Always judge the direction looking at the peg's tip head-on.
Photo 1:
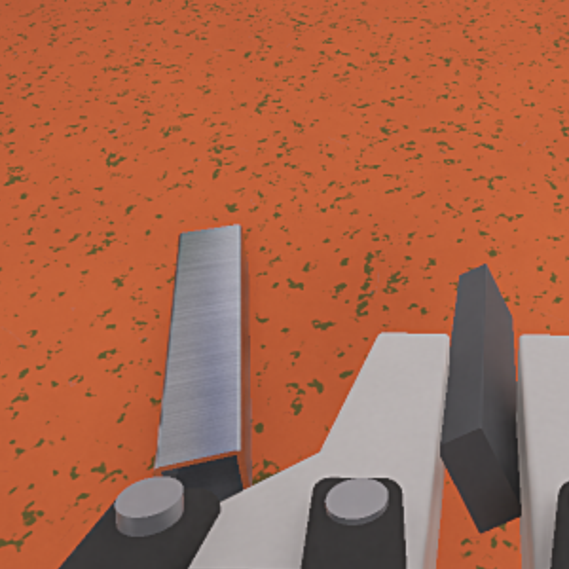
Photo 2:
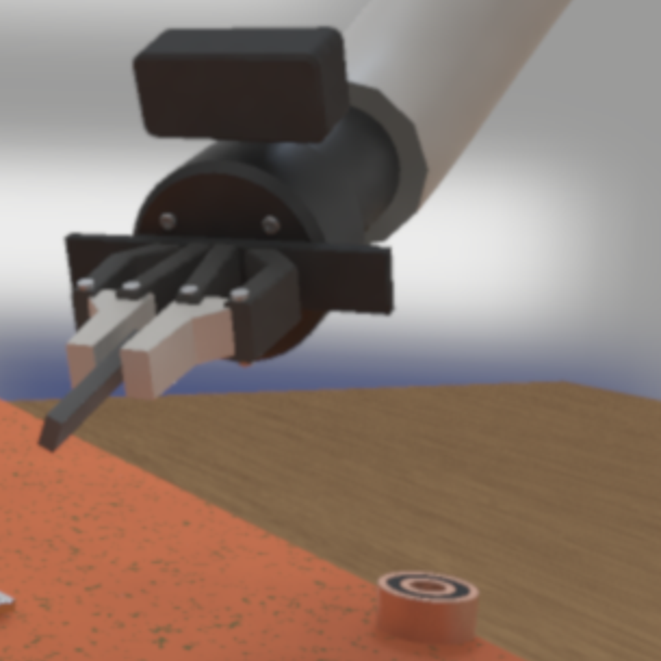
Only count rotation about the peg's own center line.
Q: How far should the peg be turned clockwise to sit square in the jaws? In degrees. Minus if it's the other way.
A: -26.1
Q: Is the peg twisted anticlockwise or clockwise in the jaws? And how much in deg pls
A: 26.1 degrees clockwise
